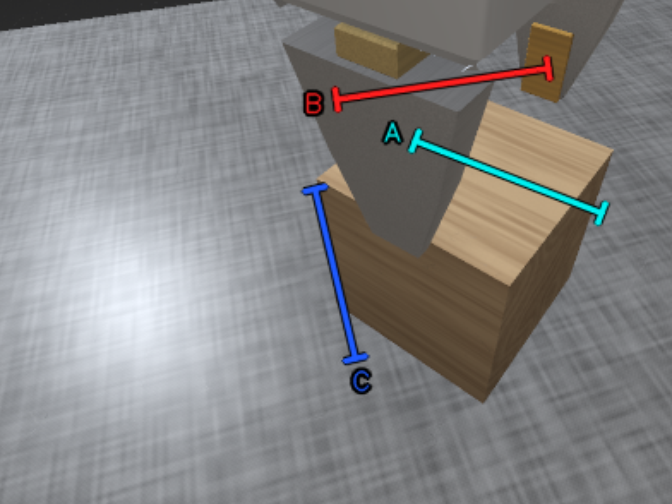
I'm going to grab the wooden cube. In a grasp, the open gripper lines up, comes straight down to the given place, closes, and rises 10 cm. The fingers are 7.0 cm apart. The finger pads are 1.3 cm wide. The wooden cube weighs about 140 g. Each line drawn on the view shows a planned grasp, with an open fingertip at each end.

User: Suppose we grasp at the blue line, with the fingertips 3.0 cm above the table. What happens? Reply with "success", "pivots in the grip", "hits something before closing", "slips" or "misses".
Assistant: slips
